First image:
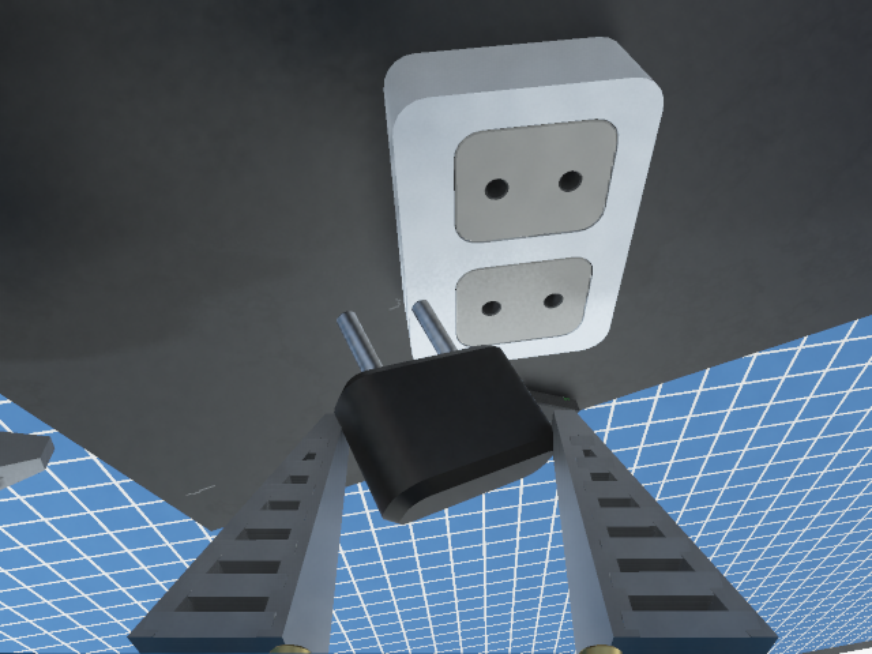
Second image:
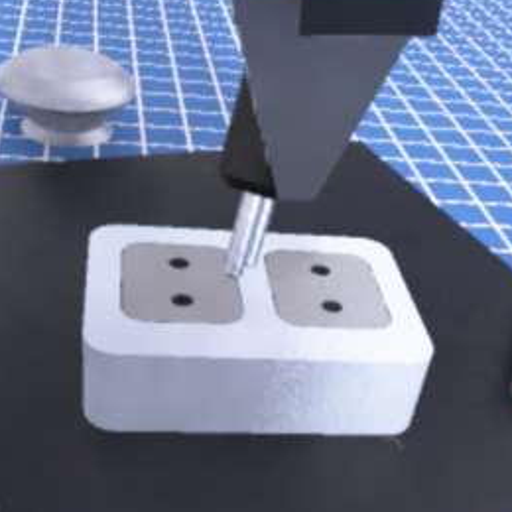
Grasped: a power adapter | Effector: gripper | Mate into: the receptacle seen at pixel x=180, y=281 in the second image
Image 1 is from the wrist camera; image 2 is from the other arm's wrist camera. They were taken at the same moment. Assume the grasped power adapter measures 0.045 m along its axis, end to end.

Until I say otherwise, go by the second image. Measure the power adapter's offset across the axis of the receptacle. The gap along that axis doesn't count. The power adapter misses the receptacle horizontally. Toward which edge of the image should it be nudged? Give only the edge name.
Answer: left
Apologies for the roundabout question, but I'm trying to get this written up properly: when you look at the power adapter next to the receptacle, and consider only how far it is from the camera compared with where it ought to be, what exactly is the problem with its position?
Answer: It's too close to the camera
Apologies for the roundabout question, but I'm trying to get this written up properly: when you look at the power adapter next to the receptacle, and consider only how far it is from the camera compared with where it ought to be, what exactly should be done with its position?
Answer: Move it farther from the camera
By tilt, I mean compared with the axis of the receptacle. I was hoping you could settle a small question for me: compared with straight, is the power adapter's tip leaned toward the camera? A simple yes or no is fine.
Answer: Yes
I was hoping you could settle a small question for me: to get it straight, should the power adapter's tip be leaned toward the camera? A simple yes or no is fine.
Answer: No
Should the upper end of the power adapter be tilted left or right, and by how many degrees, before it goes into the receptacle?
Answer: Left, 10 degrees
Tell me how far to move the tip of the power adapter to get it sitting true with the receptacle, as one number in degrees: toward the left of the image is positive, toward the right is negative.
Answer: -10°
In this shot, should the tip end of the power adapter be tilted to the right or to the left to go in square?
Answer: It should be tilted to the right.
